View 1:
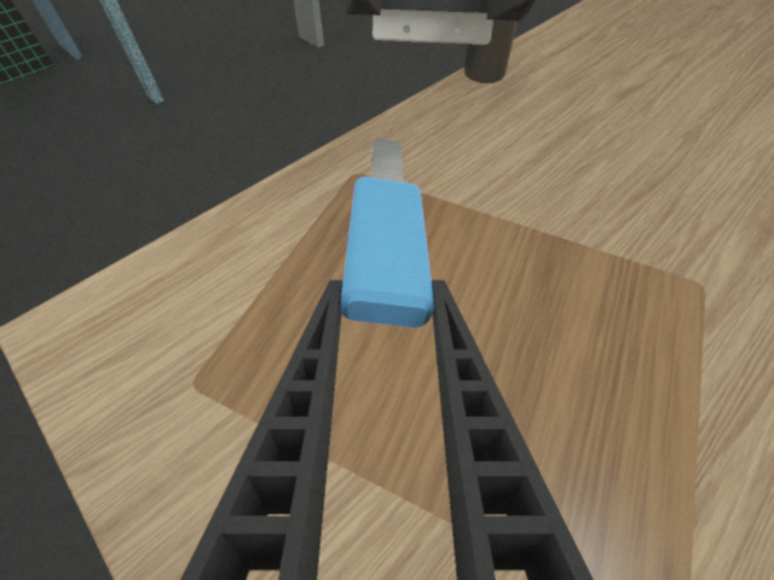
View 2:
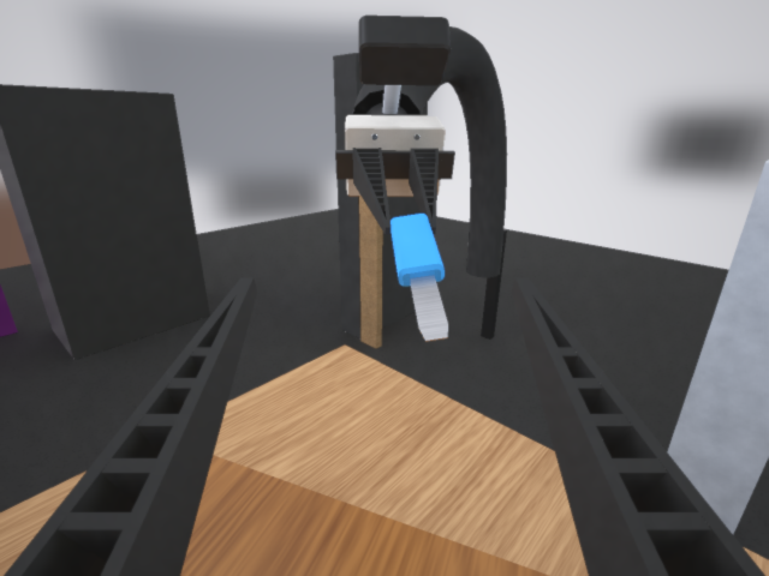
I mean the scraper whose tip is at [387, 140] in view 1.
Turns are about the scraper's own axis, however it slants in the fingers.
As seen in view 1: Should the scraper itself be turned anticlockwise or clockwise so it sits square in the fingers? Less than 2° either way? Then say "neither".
anticlockwise
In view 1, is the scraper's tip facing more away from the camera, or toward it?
away
